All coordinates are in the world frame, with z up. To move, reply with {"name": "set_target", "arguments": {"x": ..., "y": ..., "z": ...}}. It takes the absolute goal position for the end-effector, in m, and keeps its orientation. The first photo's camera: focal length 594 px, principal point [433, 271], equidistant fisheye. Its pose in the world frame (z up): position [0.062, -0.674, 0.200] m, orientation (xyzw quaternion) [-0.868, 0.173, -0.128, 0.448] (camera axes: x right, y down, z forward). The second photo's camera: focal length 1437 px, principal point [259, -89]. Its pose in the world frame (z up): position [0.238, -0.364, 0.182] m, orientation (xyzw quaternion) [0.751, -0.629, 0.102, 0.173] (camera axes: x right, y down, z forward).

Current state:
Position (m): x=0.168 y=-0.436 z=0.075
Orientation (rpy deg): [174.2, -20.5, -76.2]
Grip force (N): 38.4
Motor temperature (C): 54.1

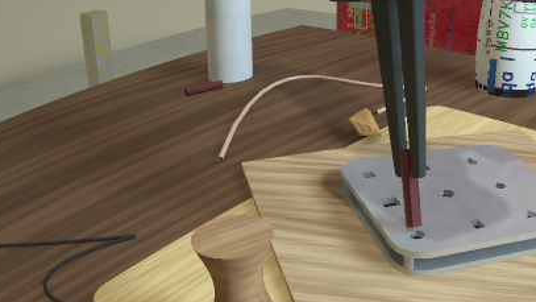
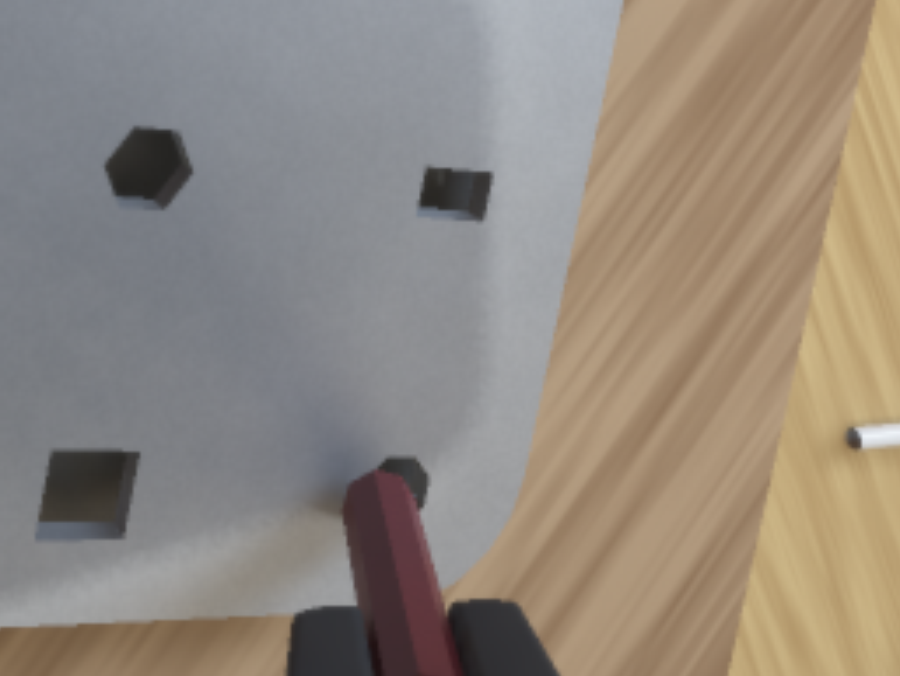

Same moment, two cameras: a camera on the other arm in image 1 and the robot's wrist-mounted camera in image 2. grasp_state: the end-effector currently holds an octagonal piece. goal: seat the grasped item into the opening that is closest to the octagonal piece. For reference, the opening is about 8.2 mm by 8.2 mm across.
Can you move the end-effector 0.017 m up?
{"name": "set_target", "arguments": {"x": 0.168, "y": -0.436, "z": 0.092}}
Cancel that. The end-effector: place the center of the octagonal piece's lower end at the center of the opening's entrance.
{"name": "set_target", "arguments": {"x": 0.168, "y": -0.440, "z": 0.072}}
